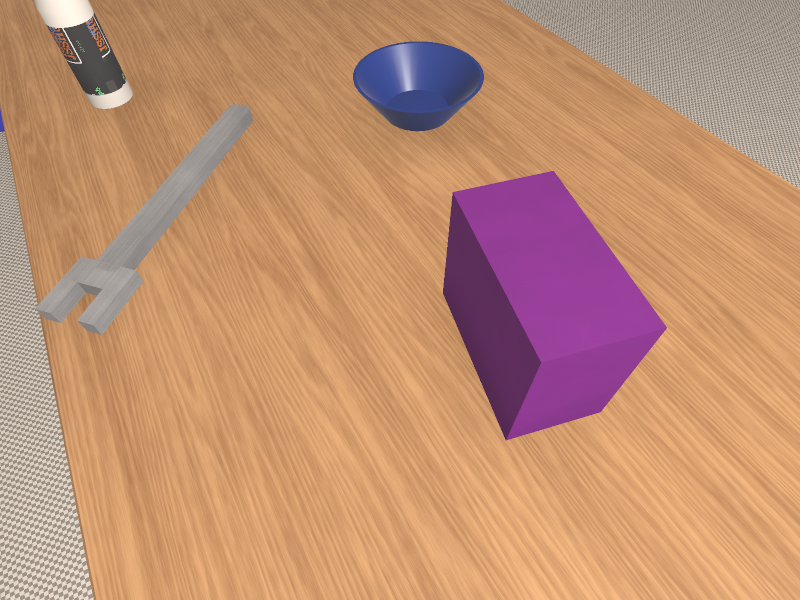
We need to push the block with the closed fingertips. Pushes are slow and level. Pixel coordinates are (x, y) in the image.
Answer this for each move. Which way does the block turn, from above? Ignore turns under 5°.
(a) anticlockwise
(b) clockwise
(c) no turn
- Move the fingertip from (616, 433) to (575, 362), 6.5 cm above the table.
c
